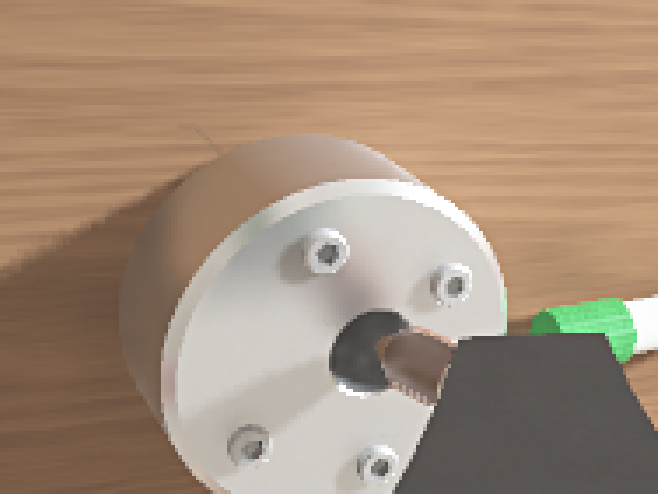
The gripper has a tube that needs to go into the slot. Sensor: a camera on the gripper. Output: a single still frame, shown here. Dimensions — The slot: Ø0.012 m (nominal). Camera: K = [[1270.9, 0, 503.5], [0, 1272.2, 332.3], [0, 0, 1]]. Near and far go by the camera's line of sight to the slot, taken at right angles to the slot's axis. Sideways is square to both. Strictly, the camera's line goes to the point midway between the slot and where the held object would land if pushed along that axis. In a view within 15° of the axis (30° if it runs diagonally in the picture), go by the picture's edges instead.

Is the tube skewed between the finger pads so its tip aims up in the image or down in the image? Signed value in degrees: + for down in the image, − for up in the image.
10

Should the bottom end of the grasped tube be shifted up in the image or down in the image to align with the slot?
Down

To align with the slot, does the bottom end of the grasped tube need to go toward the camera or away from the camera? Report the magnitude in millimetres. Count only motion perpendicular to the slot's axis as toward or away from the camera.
0.1 mm toward

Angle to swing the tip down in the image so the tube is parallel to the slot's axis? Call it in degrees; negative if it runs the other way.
-10

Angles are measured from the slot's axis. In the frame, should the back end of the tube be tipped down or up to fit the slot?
down
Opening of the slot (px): (373, 353)
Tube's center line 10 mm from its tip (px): (421, 364)
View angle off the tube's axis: 31°
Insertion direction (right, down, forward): [-0.49, -0.40, 0.77]
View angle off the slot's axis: 36°
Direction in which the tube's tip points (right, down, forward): [-0.55, -0.22, 0.81]
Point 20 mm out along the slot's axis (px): (443, 423)

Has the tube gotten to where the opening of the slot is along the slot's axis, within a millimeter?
Yes
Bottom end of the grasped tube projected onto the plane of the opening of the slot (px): (383, 344)
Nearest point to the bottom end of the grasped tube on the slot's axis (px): (374, 354)
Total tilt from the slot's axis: 11°
